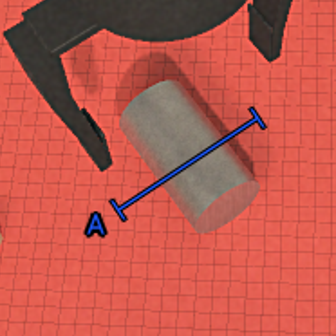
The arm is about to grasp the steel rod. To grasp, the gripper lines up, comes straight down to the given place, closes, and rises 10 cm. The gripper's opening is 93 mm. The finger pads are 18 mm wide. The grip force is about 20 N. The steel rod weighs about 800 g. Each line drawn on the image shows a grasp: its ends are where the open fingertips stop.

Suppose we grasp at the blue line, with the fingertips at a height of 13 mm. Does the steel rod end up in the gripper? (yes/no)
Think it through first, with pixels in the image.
Open fingertips: [118, 210] and [257, 118]
Way in: clear.
The fingers overlap it by 29 mm from their tips.
Width at the pads: 41 mm
Once gripped, the pads press on it head-on.
Weight: about 800 g
Center of mass: [188, 155], 1 mm horizontally from the middle of where it's gripped
The pads can hold that.
Answer: yes
